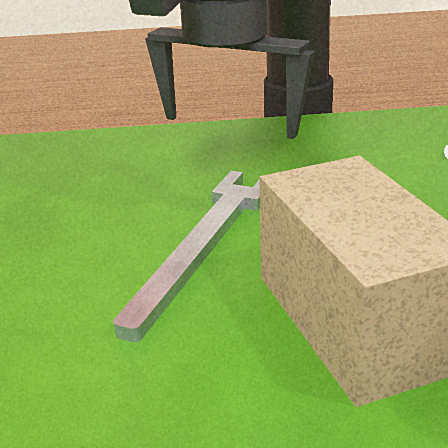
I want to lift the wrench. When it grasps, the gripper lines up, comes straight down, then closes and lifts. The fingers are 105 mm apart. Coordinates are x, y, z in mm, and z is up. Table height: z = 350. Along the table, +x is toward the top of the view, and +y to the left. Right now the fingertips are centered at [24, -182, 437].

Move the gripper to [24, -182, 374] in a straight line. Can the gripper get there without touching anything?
Yes.
